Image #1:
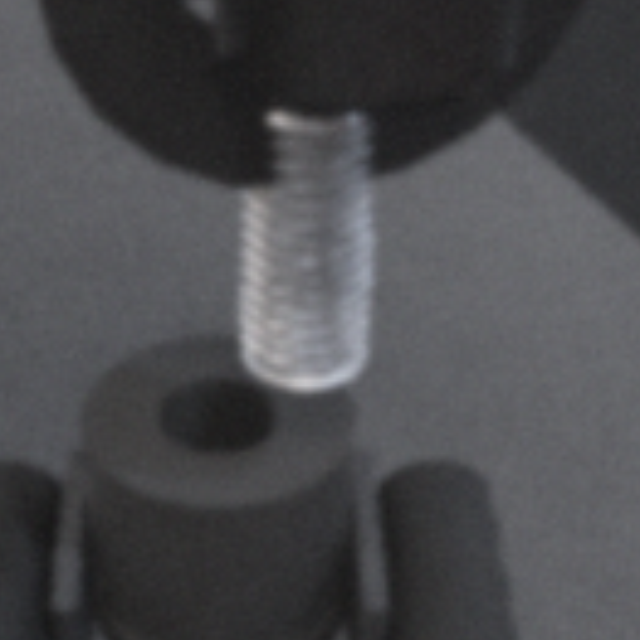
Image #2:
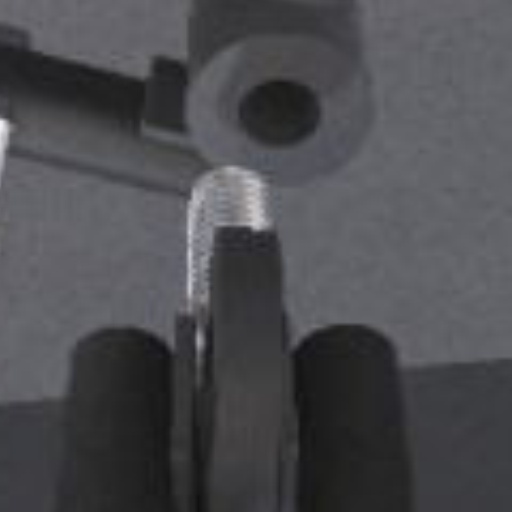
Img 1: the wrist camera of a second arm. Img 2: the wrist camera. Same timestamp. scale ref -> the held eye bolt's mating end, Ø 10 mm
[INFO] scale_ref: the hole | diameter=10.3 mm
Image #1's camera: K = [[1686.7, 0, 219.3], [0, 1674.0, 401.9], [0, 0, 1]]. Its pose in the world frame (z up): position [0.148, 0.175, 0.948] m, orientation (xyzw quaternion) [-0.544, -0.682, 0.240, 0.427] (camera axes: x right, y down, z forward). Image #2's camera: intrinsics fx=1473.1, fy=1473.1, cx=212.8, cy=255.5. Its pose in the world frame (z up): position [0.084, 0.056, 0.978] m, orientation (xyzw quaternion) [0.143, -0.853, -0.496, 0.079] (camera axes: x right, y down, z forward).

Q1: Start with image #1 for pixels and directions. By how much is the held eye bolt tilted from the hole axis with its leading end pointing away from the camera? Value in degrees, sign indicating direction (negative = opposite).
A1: 0

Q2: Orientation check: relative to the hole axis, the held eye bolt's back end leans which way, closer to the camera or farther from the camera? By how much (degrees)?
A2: 0 degrees

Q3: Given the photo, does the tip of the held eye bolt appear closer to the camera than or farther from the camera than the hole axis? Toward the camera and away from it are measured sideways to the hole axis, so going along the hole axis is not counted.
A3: Closer

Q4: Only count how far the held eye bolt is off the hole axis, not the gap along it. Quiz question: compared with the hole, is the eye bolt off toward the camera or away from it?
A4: Toward it
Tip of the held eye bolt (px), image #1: x=304, y=354
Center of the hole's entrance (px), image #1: x=218, y=415
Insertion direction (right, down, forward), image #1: [0.01, 0.78, 0.62]
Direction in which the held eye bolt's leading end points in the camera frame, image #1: [0.01, 0.78, 0.62]
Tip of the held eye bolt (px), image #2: x=231, y=197
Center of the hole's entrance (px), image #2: x=279, y=114
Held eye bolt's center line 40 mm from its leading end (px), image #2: x=234, y=445
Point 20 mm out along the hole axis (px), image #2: x=285, y=216
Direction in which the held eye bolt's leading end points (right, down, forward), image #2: [0.00, -0.65, 0.76]
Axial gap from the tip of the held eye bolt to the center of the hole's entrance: 10 mm
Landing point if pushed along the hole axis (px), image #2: x=231, y=150
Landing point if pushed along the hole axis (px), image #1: x=301, y=447
